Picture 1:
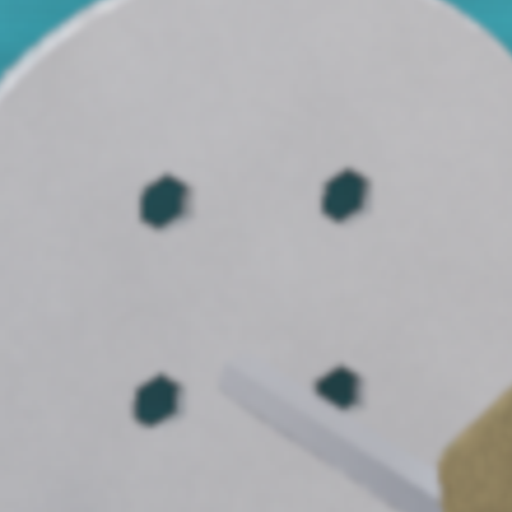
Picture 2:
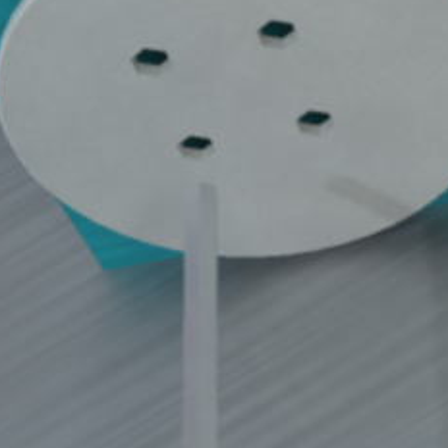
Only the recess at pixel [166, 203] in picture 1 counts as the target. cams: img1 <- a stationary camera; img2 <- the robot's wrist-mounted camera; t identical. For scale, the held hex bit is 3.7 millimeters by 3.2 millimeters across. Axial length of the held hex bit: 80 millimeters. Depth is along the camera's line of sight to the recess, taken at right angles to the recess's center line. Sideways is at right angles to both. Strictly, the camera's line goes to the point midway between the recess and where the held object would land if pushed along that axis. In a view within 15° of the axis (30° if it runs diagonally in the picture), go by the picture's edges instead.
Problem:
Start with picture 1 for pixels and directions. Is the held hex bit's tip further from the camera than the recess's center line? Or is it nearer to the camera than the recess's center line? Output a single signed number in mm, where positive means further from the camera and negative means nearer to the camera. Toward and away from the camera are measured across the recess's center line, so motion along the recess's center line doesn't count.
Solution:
7.0
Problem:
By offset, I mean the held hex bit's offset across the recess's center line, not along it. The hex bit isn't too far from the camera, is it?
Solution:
Yes, it is.
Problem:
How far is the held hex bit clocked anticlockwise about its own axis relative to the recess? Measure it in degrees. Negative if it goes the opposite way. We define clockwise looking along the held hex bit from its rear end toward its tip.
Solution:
-13
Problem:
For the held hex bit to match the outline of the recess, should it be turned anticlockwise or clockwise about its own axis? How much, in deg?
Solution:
Anticlockwise, 13°
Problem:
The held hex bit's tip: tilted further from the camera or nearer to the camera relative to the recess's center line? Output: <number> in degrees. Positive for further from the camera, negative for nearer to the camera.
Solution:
0
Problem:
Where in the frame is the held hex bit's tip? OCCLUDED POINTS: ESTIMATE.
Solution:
x=241, y=377
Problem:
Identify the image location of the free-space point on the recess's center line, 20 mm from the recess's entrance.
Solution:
x=272, y=263
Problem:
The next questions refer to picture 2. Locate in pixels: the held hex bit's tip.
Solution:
x=201, y=190
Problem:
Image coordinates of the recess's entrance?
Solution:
x=151, y=62
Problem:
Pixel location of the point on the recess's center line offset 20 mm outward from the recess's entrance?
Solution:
x=147, y=209
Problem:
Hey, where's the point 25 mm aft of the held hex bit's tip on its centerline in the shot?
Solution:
x=200, y=387
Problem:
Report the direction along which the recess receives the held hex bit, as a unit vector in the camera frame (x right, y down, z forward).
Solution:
[-0.04, -0.83, 0.56]
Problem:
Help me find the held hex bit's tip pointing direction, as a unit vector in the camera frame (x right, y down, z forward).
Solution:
[-0.05, -0.83, 0.56]
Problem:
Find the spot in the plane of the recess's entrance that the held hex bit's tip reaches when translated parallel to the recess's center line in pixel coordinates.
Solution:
x=201, y=120
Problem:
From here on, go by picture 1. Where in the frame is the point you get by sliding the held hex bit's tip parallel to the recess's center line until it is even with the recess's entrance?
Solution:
x=189, y=343
